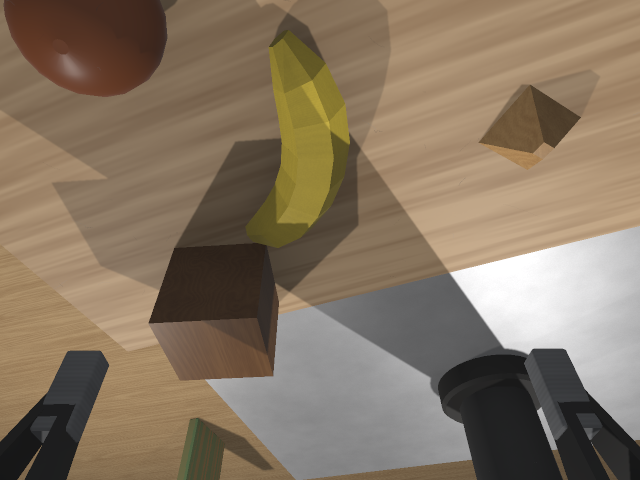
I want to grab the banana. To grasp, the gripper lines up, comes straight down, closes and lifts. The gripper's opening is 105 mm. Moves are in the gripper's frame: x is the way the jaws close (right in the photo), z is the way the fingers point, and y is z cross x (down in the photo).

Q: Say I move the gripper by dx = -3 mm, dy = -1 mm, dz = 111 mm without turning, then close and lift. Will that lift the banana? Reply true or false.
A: false
